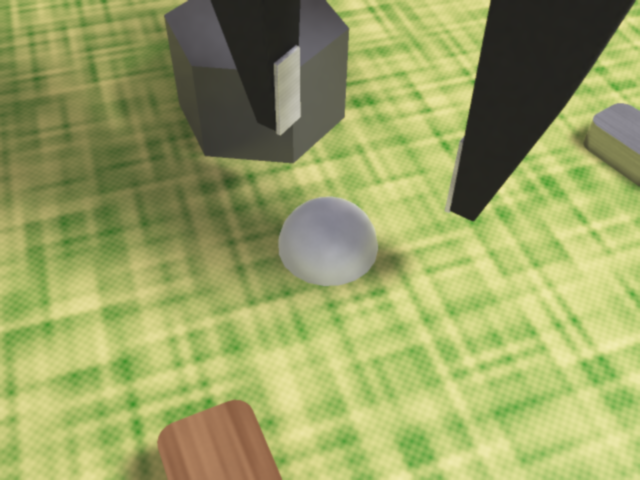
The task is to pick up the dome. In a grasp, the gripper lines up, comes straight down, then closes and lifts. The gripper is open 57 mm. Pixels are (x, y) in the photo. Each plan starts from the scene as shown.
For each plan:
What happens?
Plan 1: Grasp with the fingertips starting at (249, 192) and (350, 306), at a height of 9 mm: It slips out of the fingers as they lift.
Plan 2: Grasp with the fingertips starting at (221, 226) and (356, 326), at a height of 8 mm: The fingers miss it, and close on air.
